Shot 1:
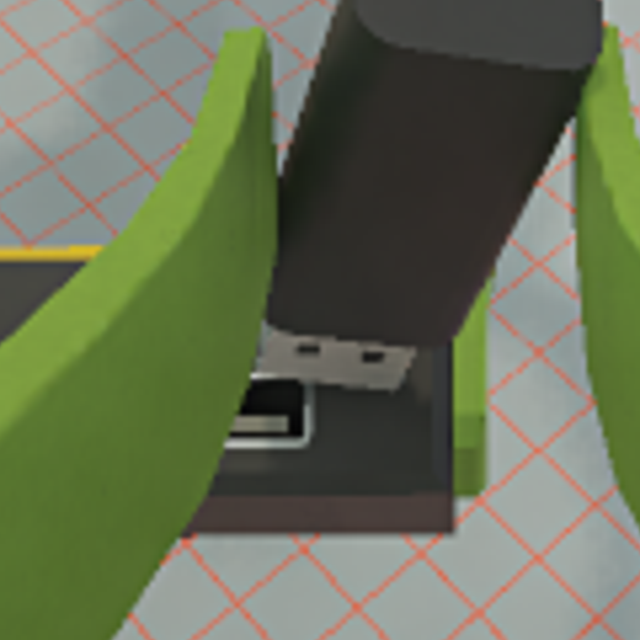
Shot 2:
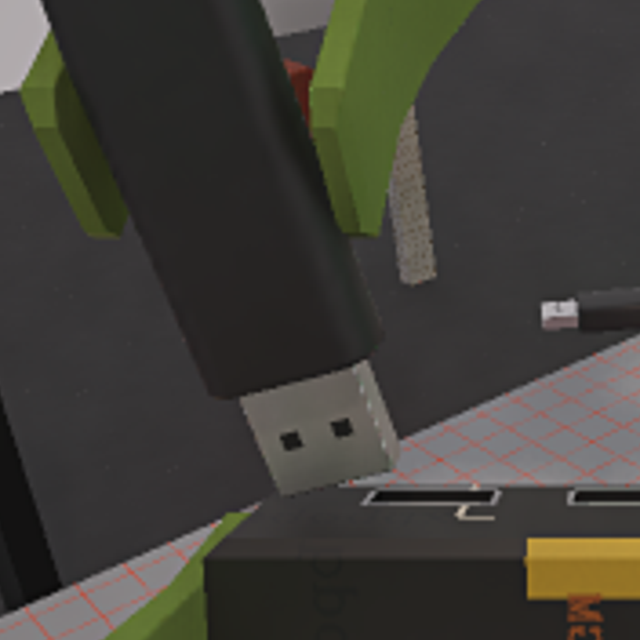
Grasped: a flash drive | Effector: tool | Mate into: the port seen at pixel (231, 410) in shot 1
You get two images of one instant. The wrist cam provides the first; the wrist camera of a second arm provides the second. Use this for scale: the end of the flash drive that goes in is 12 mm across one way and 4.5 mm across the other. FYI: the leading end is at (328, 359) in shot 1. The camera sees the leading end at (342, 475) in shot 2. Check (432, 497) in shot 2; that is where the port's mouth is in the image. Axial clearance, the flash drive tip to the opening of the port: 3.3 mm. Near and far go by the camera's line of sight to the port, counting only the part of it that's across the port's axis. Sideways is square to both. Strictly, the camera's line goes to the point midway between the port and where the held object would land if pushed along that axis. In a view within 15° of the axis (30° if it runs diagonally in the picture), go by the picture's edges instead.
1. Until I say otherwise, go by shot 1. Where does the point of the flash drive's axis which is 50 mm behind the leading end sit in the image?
(477, 7)
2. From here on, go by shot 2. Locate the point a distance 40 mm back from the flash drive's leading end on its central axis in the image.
(185, 86)
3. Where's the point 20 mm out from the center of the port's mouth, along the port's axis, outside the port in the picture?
(426, 306)
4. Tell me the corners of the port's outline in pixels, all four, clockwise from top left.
(377, 491), (496, 491), (489, 504), (366, 504)
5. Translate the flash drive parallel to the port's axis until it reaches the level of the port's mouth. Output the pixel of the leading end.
(344, 506)
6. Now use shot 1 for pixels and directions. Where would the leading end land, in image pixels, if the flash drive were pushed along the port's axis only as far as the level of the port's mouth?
(331, 370)
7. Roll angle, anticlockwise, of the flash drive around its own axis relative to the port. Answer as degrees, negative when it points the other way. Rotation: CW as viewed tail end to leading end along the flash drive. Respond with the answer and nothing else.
-1
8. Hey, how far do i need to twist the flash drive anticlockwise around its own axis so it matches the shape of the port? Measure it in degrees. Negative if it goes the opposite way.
+1
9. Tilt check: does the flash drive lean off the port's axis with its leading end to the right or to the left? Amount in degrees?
Left, 18 degrees
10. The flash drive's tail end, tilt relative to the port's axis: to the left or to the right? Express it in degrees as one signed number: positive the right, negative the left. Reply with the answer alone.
+18
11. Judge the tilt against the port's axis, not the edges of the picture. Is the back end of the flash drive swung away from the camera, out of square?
Yes
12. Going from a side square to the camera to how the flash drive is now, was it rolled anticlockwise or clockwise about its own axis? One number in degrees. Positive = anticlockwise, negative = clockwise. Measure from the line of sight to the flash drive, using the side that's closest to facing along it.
+19
